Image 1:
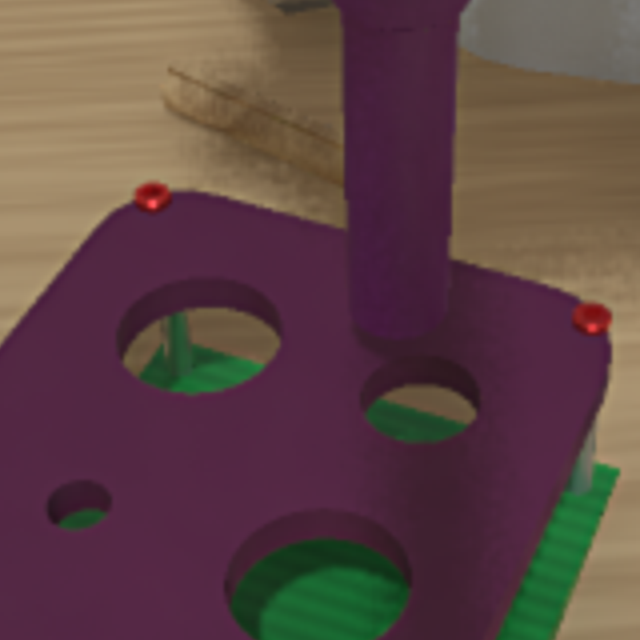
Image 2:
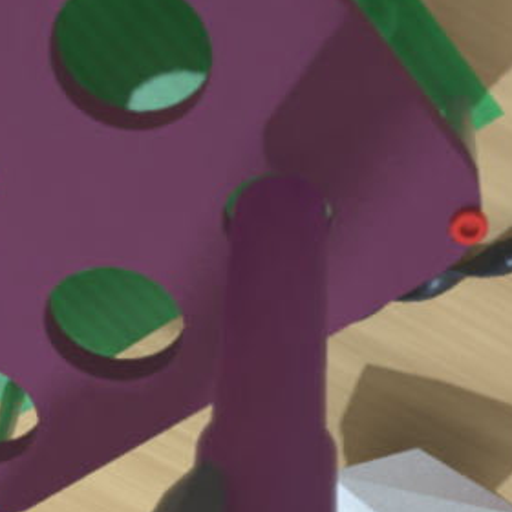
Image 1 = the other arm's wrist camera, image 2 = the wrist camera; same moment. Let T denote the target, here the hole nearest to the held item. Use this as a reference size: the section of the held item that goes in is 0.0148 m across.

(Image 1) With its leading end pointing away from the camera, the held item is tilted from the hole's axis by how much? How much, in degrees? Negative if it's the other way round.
0
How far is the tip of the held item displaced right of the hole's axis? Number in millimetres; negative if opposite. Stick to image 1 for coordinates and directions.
-3
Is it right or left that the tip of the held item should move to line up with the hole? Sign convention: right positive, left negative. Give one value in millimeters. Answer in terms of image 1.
+3
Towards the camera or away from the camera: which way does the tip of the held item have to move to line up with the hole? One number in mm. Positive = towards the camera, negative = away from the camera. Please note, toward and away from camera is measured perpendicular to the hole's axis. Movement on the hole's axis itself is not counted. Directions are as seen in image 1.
+8
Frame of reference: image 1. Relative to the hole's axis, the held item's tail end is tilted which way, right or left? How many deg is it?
right, 2°
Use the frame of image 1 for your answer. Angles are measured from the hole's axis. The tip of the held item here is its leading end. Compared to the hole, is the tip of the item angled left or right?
Left.
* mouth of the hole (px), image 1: (420, 397)
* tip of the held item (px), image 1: (397, 303)
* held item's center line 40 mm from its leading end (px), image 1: (399, 80)
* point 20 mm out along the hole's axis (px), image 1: (419, 300)
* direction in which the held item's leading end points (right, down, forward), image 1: [-0.07, 0.66, 0.75]
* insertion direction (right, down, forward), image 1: [-0.05, 0.66, 0.75]
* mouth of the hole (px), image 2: (276, 221)
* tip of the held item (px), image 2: (280, 216)
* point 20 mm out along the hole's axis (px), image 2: (269, 292)
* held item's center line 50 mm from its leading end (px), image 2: (267, 435)
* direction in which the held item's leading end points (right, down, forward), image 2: [0.08, -0.67, 0.73]
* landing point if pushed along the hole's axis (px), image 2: (284, 176)
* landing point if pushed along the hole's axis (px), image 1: (399, 359)
